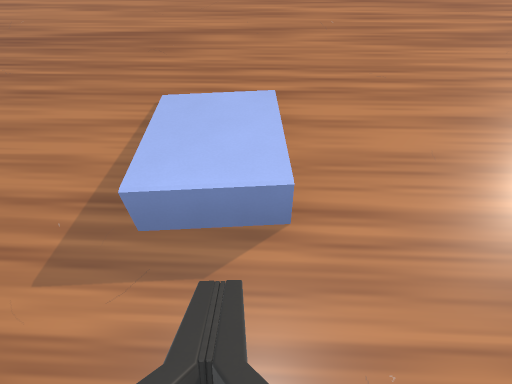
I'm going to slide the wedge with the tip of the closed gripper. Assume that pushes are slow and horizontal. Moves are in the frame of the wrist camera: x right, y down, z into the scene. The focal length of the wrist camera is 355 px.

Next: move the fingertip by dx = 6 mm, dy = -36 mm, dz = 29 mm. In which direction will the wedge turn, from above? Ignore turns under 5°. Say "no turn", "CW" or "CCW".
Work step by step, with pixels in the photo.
The push goes from (222, 318) to (247, 184).
In the photo, it goes mostly up.
The center of mass is at (214, 156). Projected to the push's height, it's at (212, 143).
The push's line passes right of the center of mass.
Pushing up, right of the center of mass, turns it counterclockwise.
Answer: CCW

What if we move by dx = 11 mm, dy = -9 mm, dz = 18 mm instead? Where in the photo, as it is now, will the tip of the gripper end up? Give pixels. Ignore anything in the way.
(261, 269)

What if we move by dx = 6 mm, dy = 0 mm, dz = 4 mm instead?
(246, 313)
